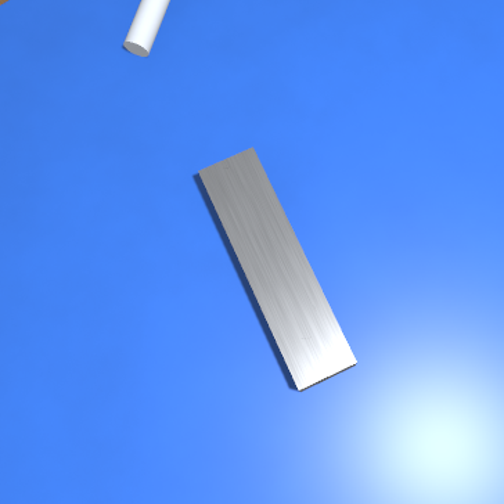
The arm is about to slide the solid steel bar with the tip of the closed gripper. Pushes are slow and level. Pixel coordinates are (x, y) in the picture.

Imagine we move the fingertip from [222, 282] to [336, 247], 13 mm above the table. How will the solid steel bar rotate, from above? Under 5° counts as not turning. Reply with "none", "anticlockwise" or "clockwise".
clockwise
